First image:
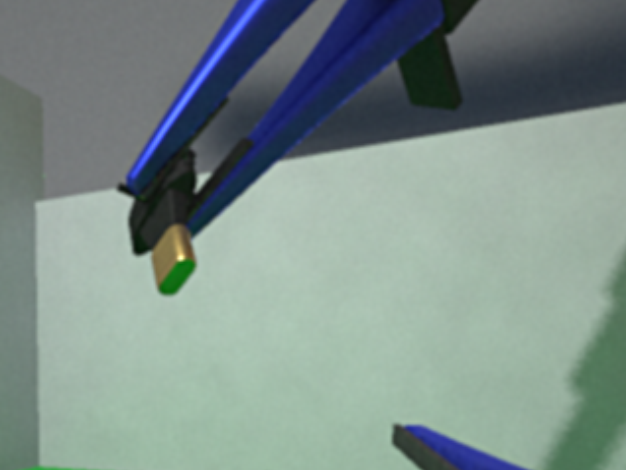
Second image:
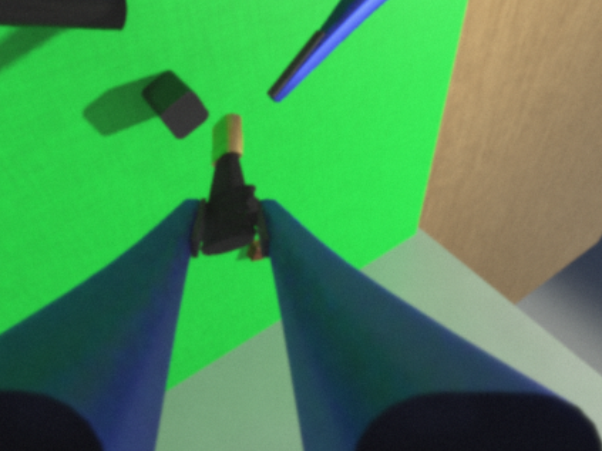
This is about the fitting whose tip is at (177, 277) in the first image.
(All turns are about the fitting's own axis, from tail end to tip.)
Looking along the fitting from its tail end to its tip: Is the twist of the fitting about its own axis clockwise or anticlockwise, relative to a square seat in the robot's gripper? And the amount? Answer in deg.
26 degrees clockwise
